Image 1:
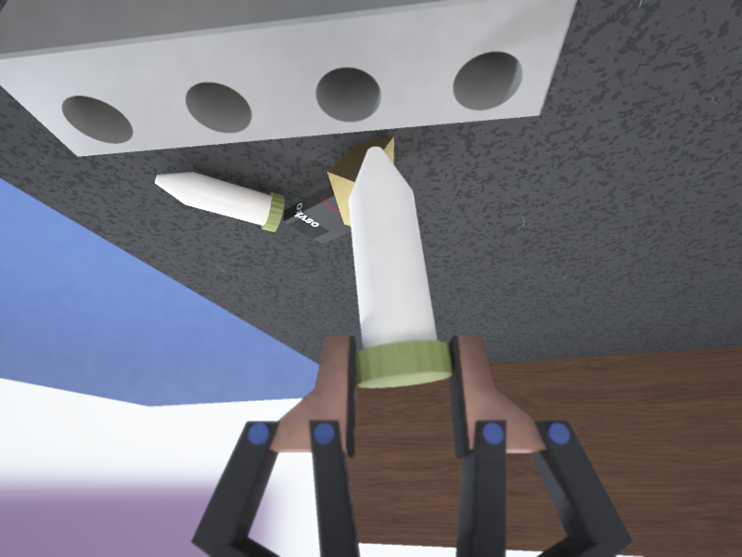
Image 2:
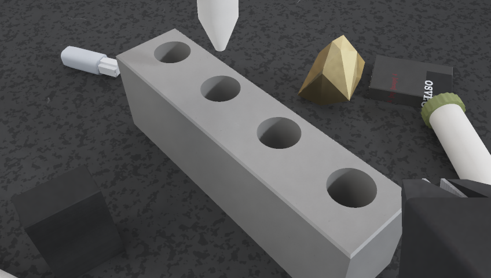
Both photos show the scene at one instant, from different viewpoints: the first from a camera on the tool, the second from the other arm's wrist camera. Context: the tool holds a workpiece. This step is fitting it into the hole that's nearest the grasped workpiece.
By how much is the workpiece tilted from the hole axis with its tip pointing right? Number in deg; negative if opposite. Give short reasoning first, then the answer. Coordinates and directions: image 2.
Tip at (220, 48)
20 mm back along its center line: (218, 13)
If it were straight, that would be at (217, 15)
The difference has a component of 0.7 px right
At about 1.98 px/mm, that's 0.7 / 1.98 = 0.4 mm
Its back end leans asin(0.4 / 20) = 1° that way, so its tip points left
=> -1
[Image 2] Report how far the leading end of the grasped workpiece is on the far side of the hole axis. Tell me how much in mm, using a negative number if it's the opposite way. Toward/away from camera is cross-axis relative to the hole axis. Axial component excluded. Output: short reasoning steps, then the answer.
Image 2: tip at (220, 48), hole at (220, 88)
Image 1: tip at (374, 151), hole at (348, 96)
Let g be the gap along the axis, d the offset away from image 2's camera, and s the offset to the right in image 2
s ≈ 1.6 mm
In image 2 it looks 20.8 mm out along the axis: 0.77 g + 0.64 d = 20.8
In image 1 it looks 9.3 mm across the axis (right is positive): 0.91 d - 0.42 s = 9.3
Solving: g = 17.9 mm, d = 11.0 mm
=> 11.0
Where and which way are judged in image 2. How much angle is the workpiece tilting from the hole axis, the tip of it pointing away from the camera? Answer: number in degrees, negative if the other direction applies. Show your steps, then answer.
Tip at (220, 48)
20 mm back along its center line: (218, 13)
If it were straight, that would be at (217, 15)
The difference has a component of 2.7 px away from the camera
At about 1.06 px/mm, that's 2.7 / 1.06 = 2.5 mm
Its back end leans asin(2.5 / 20) = 7° that way, so its tip points toward the camera
=> -7
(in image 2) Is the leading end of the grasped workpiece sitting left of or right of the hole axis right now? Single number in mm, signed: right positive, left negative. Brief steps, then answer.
Tip at (220, 48), hole at (220, 88)
Gap along the axis ≈ 17.9 mm
Pushed straight in, it lands at (222, 75)
Its miss has a component of 2.8 px right
Scale that way ≈ 1.81 px/mm
Offset = 2.8 / 1.81 = 1.5 mm
=> 1.5
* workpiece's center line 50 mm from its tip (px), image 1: (393, 292)
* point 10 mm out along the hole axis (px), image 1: (347, 118)
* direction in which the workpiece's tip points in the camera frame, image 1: [-0.10, -0.93, 0.36]
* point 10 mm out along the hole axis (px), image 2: (219, 73)
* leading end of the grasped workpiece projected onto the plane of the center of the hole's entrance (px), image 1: (374, 112)
